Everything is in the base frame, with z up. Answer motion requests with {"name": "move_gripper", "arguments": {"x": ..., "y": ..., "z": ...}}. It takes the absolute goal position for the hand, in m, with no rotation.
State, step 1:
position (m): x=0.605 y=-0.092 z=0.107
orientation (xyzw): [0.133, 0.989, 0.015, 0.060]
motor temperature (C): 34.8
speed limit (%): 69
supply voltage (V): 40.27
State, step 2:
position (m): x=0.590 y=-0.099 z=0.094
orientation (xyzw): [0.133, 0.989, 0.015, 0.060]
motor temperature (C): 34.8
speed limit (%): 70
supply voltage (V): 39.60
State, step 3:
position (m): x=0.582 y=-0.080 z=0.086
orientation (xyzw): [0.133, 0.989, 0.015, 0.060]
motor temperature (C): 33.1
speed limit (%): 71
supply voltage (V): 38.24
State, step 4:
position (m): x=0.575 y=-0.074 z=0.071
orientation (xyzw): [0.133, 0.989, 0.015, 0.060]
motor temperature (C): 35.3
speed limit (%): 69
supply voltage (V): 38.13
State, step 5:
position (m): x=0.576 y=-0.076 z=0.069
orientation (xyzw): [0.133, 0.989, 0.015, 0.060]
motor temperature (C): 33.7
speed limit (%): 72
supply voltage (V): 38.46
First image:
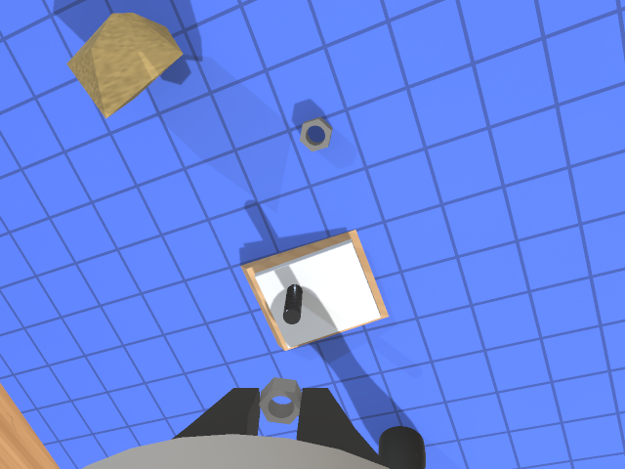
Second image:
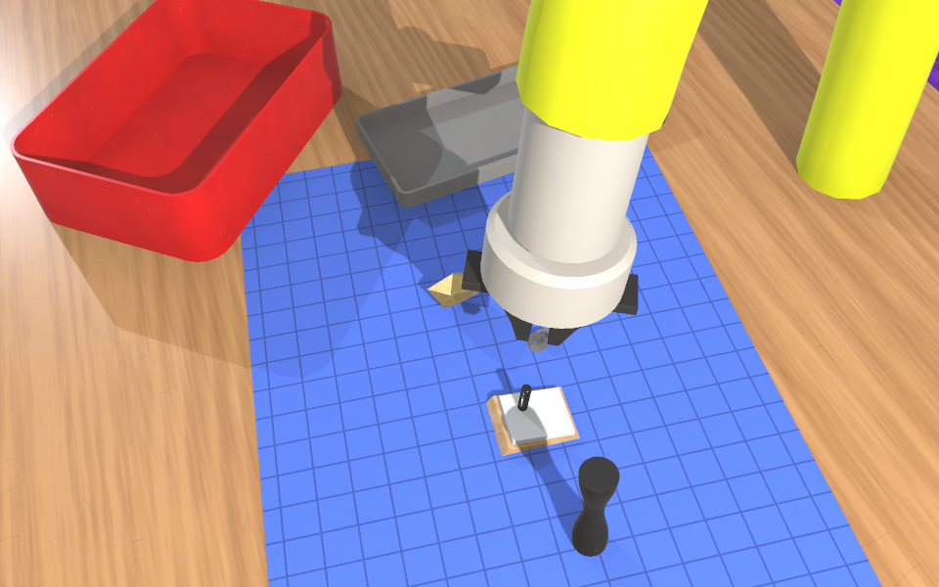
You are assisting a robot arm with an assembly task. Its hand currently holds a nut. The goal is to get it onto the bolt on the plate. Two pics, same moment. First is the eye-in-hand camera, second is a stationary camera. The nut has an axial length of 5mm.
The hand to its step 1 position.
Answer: {"name": "move_gripper", "arguments": {"x": 0.605, "y": -0.092, "z": 0.107}}

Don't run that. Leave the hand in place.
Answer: {"name": "move_gripper", "arguments": {"x": 0.576, "y": -0.076, "z": 0.069}}

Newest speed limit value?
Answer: 72%
